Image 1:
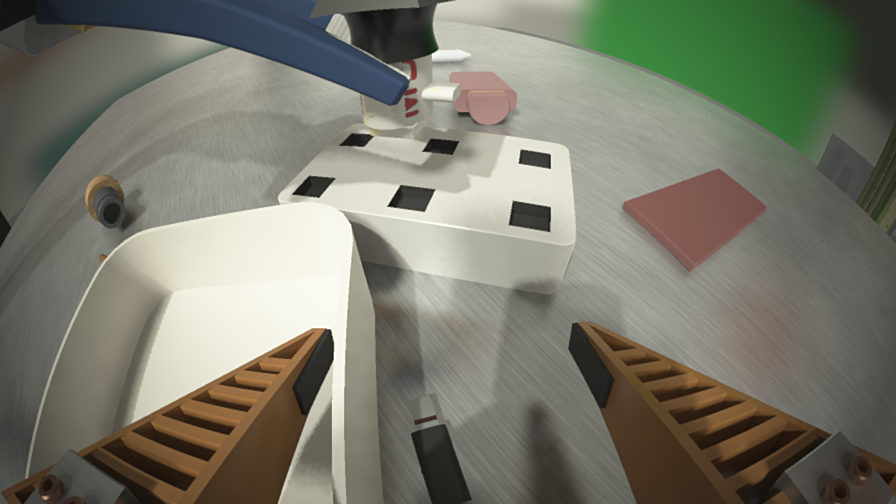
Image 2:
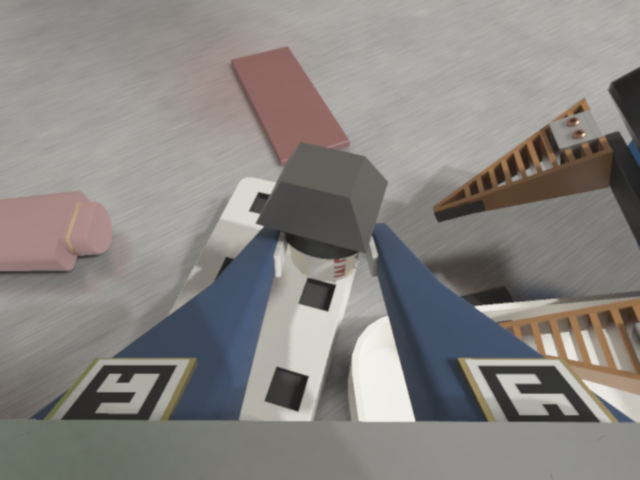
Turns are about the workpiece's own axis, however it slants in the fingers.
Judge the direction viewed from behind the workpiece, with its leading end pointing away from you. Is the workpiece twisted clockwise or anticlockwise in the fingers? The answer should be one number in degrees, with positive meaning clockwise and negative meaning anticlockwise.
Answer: +18
